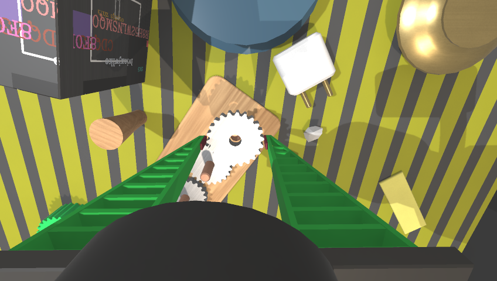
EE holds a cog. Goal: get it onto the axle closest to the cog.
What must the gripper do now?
It's lined up and straight, so slide it straight on.
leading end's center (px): (235, 136)
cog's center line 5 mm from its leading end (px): (235, 139)
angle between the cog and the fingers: 0°
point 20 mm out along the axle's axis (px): (234, 145)
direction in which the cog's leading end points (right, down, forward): [-0.01, -0.34, 0.94]
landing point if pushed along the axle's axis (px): (235, 136)
